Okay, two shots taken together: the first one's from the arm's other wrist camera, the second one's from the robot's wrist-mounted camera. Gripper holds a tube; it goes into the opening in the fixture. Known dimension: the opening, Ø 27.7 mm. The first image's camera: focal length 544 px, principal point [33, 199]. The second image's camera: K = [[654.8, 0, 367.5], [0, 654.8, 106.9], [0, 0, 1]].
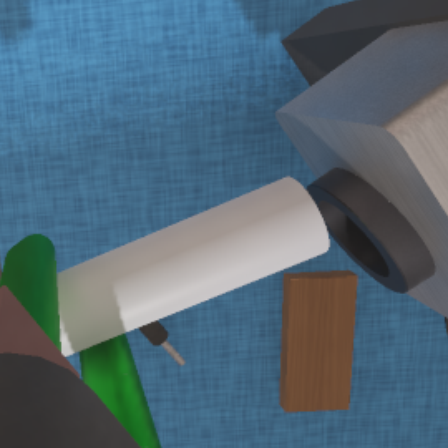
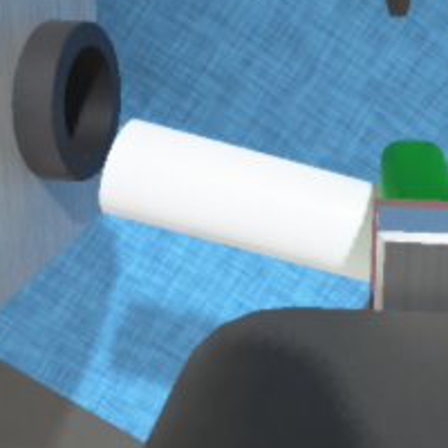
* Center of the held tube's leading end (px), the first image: [304, 214]
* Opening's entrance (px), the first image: [352, 238]
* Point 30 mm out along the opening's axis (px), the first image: [265, 295]
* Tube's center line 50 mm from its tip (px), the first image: [144, 280]
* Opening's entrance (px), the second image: [90, 101]
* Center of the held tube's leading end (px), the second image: [121, 165]
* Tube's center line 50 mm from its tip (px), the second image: [315, 217]
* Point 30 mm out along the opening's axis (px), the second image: [211, 106]
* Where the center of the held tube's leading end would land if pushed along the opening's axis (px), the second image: [91, 164]
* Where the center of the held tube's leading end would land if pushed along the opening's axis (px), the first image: [327, 198]
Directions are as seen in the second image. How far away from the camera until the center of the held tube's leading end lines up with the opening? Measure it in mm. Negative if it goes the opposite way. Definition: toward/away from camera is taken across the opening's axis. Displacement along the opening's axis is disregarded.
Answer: -2.6
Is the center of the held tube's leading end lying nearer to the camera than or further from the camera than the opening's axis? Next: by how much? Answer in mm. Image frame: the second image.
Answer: Further, 2.6 mm
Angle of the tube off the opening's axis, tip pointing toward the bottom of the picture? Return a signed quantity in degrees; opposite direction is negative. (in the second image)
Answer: -13
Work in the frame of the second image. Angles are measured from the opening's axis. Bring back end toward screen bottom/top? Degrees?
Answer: Toward screen top, 13°
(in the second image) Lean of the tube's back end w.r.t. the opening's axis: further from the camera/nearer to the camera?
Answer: Further
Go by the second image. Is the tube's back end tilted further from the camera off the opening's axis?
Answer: Yes
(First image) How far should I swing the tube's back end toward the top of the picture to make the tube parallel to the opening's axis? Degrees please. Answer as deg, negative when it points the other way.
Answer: -12
